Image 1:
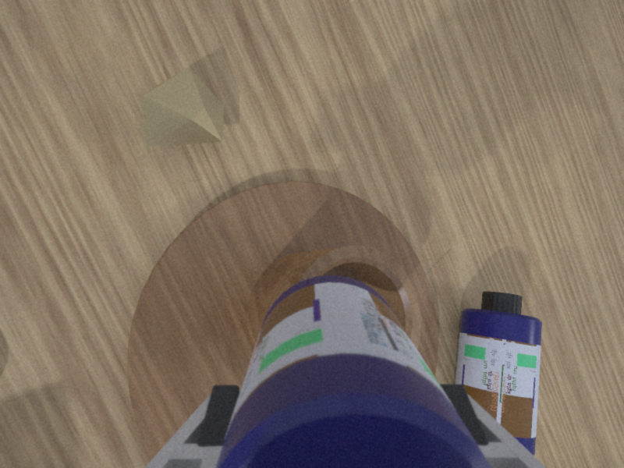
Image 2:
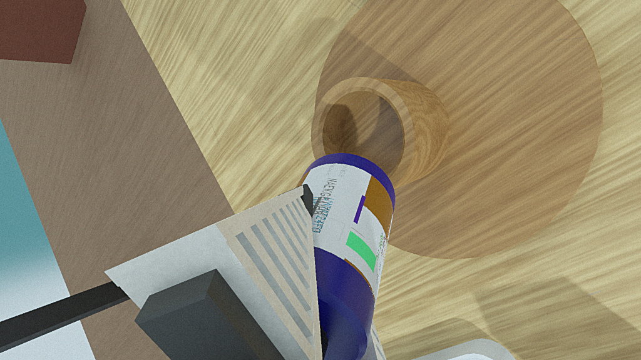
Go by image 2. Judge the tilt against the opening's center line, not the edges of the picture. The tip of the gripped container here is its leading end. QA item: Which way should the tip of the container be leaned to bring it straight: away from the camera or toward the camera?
The tip should be leaned 13° toward the camera.

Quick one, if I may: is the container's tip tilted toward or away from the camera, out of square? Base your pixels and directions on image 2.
Away

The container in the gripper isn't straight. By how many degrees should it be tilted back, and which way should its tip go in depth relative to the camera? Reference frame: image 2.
13°, tip toward the camera

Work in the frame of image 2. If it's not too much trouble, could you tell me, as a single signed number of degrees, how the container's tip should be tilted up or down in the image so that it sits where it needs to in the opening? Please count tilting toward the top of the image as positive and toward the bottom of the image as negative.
-26°

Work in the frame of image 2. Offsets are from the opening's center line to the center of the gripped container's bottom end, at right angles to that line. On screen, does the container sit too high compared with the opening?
No

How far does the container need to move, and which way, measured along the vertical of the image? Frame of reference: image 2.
25.0 mm toward the top

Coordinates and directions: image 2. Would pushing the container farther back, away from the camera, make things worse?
No

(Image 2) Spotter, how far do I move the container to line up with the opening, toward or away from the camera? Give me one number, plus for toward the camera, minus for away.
-0.8 mm

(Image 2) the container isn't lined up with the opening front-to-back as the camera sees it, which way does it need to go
back, away from the camera
